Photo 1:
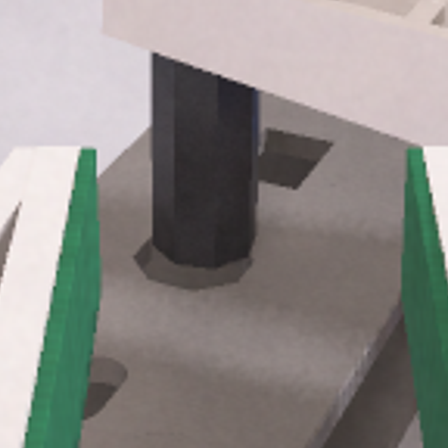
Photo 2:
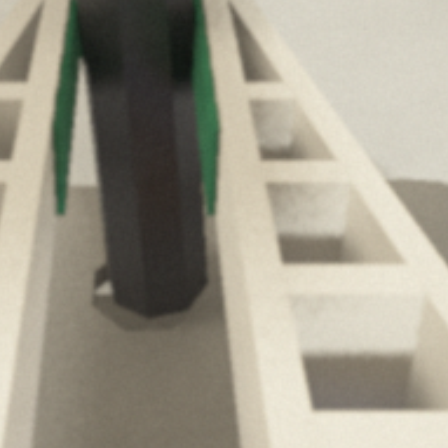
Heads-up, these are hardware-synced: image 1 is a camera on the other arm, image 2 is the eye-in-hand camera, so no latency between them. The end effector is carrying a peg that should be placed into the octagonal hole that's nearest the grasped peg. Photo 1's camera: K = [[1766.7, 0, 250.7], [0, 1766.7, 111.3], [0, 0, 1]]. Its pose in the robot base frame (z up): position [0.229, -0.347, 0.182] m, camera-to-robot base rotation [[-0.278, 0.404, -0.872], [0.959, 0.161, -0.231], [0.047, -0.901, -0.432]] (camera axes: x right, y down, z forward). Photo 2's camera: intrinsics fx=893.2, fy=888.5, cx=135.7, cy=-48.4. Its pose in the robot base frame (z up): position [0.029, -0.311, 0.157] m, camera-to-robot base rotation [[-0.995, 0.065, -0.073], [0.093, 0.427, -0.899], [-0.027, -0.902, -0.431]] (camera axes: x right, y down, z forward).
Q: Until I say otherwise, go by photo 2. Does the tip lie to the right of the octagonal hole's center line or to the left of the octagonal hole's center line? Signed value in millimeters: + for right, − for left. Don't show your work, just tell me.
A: 1.6
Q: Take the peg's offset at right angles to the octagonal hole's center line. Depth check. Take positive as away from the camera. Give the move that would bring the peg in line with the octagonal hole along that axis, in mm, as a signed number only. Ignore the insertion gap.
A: +1.0
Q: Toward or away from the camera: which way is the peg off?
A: Toward the camera
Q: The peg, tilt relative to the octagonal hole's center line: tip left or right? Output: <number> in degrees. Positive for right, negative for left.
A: 2.8
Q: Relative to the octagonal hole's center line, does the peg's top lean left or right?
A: left
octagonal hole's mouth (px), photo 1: [193, 259]
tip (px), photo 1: [204, 242]
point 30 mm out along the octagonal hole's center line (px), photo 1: [200, 66]
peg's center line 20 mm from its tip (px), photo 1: [205, 118]
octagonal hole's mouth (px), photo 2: [147, 287]
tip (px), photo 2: [157, 281]
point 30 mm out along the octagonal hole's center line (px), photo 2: [142, 123]
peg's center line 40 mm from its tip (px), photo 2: [137, 49]
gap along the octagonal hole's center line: 2.2 mm
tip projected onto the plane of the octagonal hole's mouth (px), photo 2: [157, 291]
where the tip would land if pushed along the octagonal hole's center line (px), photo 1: [204, 255]
